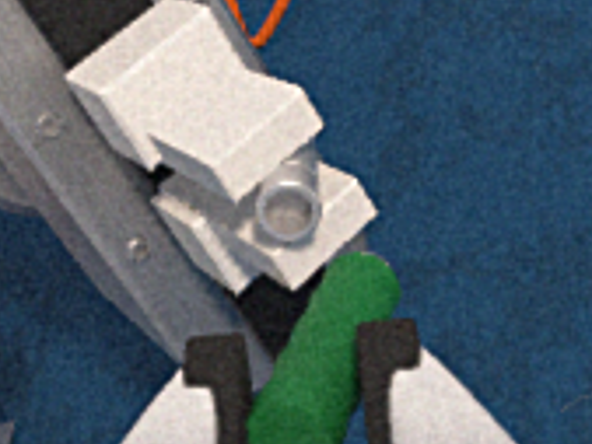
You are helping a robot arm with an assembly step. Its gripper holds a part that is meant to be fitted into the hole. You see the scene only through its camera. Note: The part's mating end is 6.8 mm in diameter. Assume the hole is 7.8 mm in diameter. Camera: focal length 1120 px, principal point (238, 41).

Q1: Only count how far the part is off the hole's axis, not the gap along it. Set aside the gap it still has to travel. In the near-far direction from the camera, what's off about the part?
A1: It's too far from the camera.
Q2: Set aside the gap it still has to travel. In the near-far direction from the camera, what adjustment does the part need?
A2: Move it nearer the camera.
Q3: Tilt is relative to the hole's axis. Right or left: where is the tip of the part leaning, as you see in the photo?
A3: right
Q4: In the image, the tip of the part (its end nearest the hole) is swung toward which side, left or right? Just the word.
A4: right
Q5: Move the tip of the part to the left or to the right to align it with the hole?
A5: Left
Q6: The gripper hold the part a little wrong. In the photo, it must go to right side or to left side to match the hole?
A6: Left side
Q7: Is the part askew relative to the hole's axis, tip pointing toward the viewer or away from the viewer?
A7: Away
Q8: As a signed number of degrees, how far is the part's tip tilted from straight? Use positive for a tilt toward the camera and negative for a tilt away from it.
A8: -6°
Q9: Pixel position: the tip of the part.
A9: (369, 270)
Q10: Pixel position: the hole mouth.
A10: (288, 212)
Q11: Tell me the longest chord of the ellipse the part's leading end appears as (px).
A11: 46 px
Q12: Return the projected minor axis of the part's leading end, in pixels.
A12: 39 px
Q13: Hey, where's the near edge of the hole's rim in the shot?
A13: (286, 190)
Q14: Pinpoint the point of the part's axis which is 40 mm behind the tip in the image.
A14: (301, 416)
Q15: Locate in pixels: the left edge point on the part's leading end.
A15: (348, 269)
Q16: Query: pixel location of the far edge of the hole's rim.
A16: (290, 234)
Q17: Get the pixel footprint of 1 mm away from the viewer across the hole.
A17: 5.6
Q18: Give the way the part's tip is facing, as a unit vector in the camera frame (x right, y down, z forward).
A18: [0.31, -0.25, 0.92]
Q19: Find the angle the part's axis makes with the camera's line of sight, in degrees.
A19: 29 deg
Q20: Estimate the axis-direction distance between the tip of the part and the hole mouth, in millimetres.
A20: 9.7 mm
